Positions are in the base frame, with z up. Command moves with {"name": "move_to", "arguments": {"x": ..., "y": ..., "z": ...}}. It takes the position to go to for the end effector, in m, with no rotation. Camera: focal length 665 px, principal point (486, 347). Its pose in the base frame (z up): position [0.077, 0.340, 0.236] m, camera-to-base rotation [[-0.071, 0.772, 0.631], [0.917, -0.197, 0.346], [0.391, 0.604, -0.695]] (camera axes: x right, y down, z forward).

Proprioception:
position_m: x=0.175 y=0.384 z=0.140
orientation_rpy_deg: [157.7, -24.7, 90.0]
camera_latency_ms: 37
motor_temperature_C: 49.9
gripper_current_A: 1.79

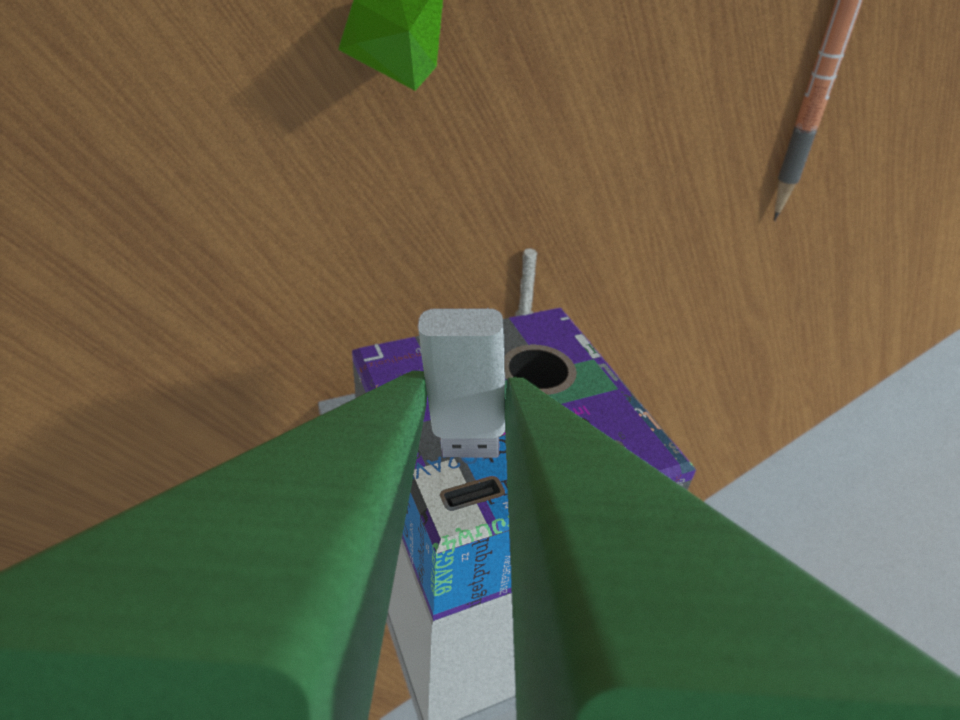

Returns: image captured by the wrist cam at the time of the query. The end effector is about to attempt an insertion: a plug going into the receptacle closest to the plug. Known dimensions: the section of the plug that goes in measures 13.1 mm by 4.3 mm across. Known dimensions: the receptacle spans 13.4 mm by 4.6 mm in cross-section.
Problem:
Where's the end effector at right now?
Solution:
x=0.175 y=0.384 z=0.140
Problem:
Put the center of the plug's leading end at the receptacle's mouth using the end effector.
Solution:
{"name": "move_to", "arguments": {"x": 0.186, "y": 0.384, "z": 0.143}}
